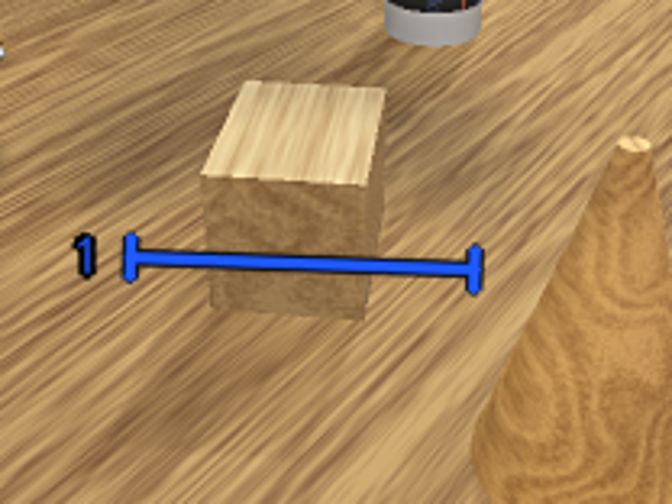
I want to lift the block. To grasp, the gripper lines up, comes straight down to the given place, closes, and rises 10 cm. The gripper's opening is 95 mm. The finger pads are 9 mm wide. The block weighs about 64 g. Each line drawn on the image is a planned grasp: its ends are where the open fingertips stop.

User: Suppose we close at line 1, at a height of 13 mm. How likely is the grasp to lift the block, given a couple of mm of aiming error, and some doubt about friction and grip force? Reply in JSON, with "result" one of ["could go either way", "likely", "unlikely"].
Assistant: {"result": "likely"}
